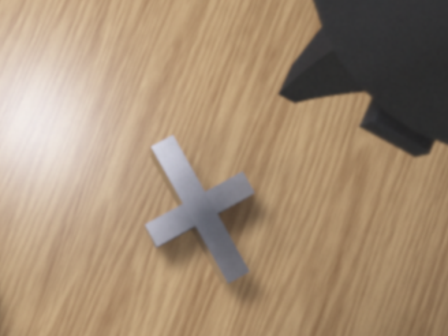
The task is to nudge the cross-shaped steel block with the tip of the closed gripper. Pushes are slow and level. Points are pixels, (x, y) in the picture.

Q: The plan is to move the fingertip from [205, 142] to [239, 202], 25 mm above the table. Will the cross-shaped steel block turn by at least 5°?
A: Yes
